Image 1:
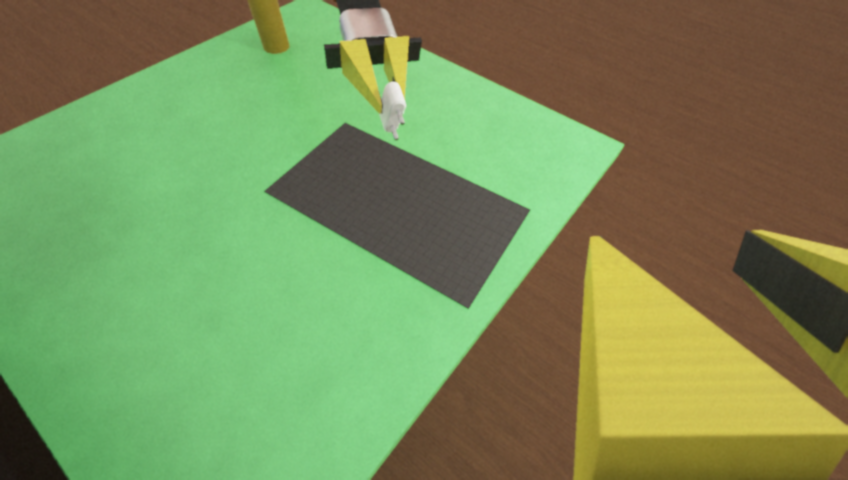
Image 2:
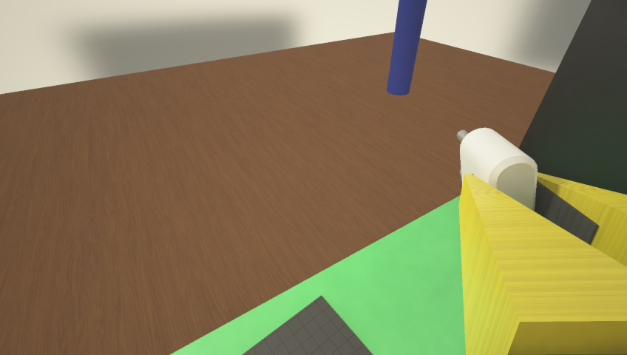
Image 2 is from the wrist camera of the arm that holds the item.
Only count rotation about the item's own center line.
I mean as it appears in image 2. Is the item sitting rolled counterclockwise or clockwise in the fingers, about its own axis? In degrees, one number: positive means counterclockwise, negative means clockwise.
13.2

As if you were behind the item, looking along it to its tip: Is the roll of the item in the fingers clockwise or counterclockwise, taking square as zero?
Counterclockwise

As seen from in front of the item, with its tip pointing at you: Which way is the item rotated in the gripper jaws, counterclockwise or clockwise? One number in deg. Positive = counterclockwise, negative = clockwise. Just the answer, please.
-13.2
